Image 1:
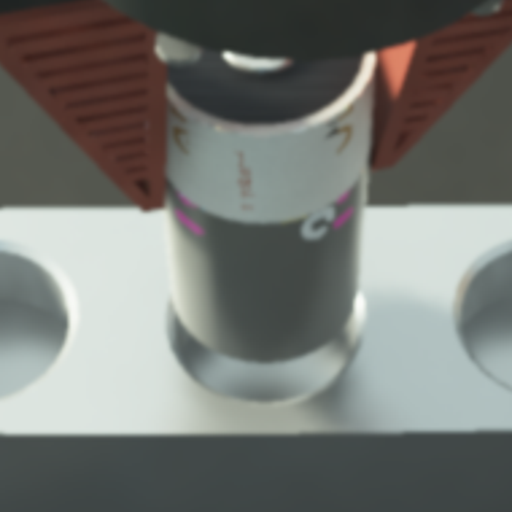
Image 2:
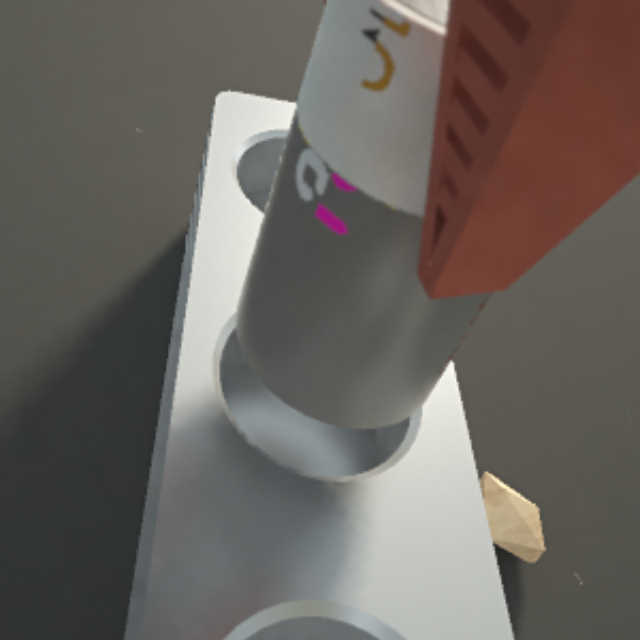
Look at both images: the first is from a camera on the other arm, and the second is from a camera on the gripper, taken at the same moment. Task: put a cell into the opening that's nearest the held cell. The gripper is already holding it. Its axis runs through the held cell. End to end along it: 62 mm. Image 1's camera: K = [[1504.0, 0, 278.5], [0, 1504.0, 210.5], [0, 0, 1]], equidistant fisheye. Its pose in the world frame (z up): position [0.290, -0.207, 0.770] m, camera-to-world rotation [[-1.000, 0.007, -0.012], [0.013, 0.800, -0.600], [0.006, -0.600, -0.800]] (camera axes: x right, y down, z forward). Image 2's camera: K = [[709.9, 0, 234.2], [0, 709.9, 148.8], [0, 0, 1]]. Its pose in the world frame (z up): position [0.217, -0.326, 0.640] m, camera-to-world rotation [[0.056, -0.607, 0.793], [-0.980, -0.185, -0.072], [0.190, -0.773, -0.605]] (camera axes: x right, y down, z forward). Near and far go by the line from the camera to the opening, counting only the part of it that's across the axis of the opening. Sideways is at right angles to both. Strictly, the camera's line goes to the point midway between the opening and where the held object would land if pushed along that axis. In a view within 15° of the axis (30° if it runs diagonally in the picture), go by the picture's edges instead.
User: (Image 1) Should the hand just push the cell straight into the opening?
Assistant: Yes. It's lined up and straight, so push it straight in.

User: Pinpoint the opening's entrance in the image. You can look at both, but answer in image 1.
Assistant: [265, 318]

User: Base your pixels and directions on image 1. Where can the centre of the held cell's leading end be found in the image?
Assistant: [265, 284]

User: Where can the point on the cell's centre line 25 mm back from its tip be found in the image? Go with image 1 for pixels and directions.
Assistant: [264, 197]

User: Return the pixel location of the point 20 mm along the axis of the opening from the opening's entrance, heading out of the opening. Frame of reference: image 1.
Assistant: [265, 255]

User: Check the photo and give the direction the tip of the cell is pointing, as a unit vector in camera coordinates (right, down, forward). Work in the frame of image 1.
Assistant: [0.00, 0.60, 0.80]

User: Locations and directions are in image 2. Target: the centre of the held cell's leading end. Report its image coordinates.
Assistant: [336, 334]

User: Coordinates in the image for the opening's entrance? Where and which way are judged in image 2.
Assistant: [318, 375]

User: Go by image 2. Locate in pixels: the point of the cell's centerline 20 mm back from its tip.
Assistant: [374, 247]

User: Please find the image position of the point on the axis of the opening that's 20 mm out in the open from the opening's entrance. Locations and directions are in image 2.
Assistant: [352, 299]

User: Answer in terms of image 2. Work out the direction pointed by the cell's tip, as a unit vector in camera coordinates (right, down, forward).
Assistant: [-0.19, 0.78, 0.60]

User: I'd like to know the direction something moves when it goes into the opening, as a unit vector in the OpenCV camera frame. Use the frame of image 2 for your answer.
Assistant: [-0.19, 0.77, 0.61]

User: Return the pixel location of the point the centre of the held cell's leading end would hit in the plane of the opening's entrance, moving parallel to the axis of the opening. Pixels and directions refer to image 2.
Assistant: [317, 375]

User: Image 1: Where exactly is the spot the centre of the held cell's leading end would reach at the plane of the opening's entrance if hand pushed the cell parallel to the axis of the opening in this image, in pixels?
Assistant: [265, 318]
